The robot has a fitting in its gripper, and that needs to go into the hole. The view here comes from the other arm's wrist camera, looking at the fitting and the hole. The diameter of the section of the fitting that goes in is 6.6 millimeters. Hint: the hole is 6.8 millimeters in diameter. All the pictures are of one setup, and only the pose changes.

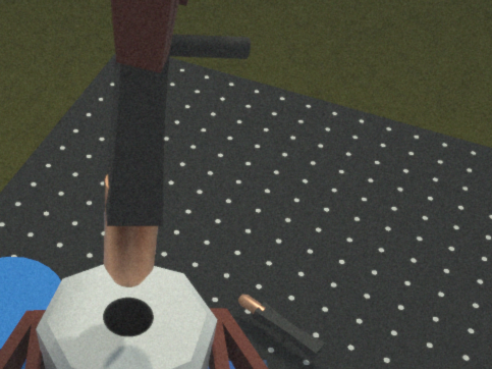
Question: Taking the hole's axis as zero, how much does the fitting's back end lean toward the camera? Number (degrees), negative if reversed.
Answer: -5.4

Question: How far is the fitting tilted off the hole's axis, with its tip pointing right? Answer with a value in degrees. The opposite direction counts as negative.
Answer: -2.7

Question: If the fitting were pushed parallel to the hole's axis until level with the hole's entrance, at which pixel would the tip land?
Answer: (128, 316)

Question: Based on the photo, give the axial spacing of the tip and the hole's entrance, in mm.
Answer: 8.6

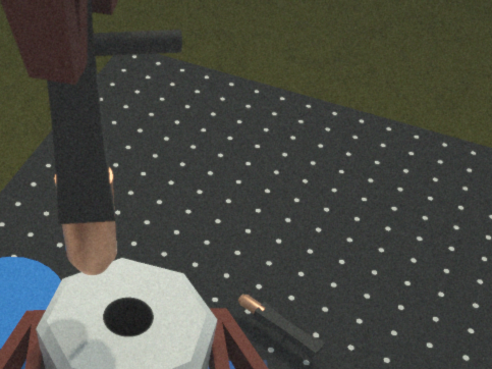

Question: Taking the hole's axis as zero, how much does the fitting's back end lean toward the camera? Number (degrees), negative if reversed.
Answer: 1.7

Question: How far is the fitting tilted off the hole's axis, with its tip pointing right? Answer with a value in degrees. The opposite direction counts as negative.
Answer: 1.5

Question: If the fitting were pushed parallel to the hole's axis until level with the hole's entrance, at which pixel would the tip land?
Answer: (96, 307)

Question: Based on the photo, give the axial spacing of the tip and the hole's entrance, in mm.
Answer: 9.3

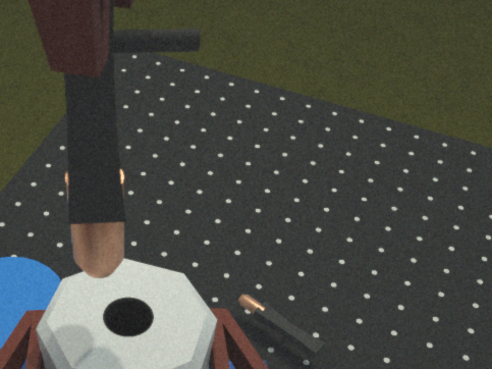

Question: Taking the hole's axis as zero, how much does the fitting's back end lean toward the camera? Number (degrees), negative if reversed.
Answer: 0.0

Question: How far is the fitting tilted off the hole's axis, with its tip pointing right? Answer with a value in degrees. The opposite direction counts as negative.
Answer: 0.0

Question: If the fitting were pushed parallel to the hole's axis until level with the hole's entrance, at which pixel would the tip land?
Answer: (102, 312)

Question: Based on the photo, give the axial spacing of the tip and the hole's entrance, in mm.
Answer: 9.6

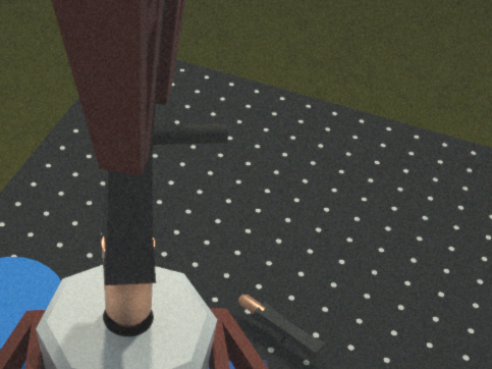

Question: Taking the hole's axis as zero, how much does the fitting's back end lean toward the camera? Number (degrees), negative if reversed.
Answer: 0.0

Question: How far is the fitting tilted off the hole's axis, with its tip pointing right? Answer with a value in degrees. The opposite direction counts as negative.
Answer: 0.0

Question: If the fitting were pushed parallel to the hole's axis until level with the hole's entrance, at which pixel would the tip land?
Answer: (128, 316)

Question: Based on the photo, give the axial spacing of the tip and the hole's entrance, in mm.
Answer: 0.1

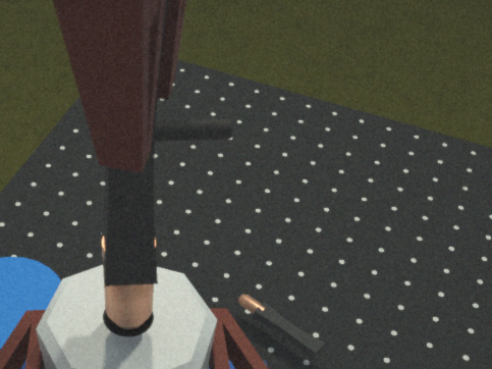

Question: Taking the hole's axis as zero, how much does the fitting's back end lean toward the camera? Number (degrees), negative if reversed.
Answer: 0.0

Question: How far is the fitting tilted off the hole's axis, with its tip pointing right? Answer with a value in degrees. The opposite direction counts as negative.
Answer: 0.0

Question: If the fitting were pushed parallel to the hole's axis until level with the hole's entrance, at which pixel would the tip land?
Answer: (128, 324)

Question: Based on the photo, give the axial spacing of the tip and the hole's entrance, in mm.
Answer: 1.7

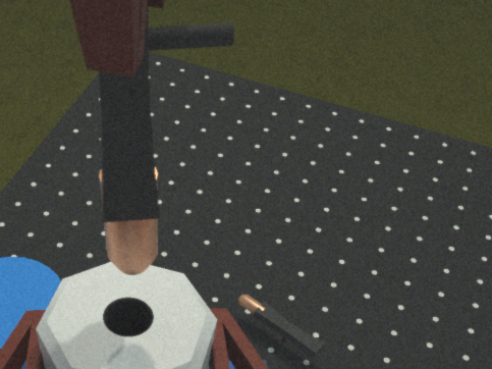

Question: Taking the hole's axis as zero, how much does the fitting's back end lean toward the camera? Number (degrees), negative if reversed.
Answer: 0.6

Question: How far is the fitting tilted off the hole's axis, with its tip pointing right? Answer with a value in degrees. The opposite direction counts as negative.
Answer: 2.4

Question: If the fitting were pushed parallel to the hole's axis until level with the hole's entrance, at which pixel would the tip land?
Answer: (132, 309)

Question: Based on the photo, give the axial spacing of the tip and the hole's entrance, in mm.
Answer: 9.7

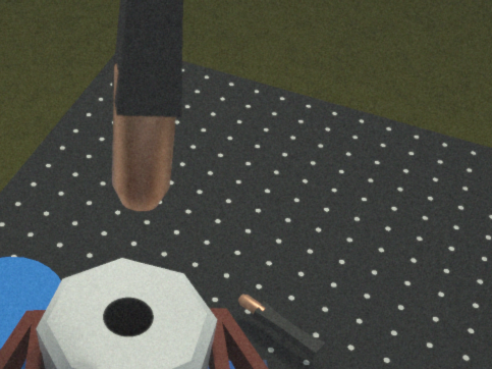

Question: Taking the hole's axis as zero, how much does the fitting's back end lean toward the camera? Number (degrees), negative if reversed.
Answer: -12.4

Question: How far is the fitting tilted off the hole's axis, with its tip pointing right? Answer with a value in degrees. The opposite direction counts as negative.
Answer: -2.0

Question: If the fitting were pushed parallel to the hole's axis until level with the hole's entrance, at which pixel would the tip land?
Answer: (137, 318)

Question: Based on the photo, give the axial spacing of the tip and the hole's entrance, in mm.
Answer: 21.7

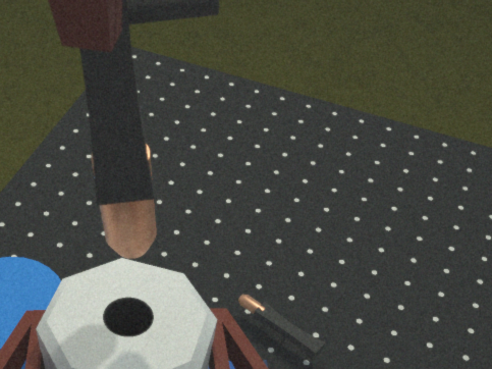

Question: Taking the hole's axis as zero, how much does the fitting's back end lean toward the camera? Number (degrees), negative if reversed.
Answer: 2.1

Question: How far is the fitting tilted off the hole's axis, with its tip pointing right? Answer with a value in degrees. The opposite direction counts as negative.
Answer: 5.5

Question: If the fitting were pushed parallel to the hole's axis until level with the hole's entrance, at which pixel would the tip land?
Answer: (131, 305)

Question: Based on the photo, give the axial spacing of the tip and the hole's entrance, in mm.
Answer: 12.1
